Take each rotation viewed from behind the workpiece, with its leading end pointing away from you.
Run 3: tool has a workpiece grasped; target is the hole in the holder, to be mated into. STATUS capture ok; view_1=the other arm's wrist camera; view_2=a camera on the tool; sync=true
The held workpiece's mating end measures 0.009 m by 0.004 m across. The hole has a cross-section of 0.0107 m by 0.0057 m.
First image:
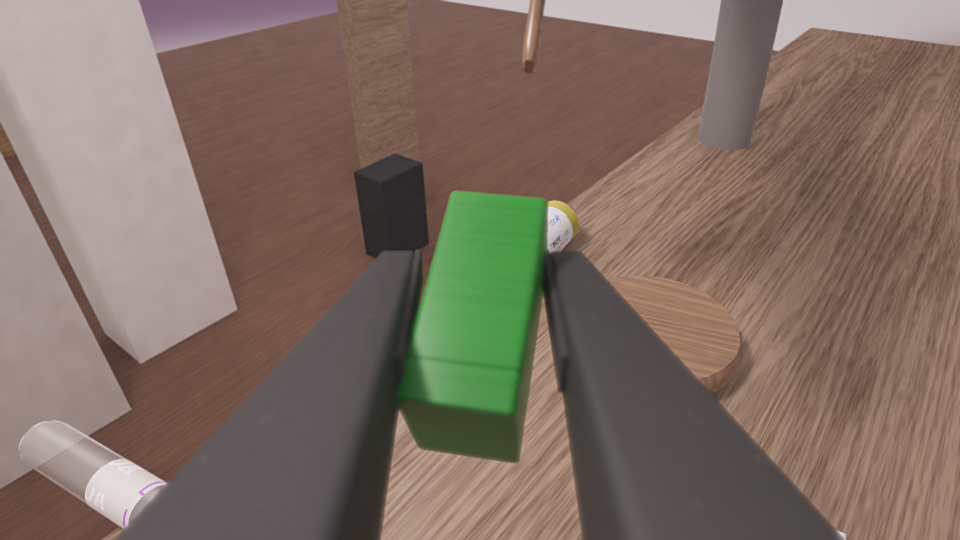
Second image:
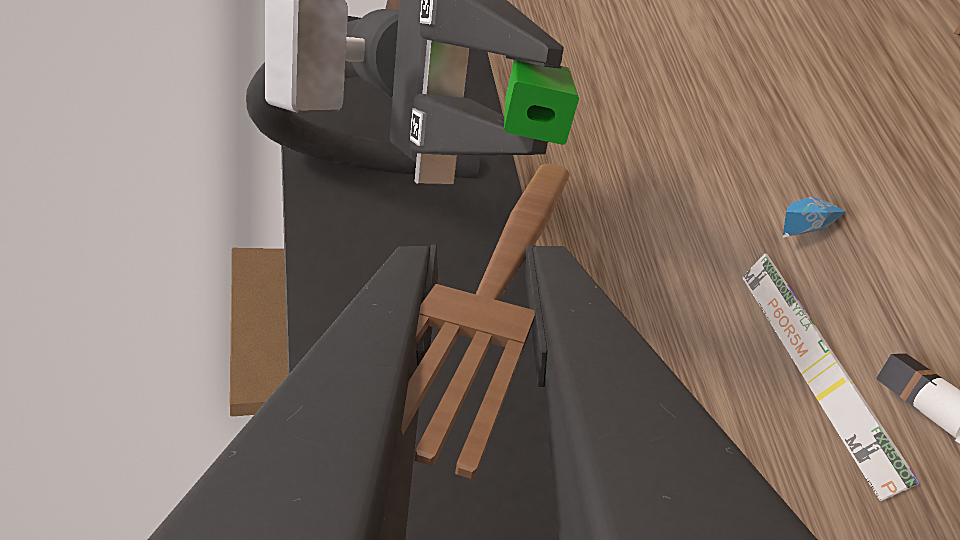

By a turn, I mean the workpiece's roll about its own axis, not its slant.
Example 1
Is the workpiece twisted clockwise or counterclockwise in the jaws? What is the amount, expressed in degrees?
8° clockwise
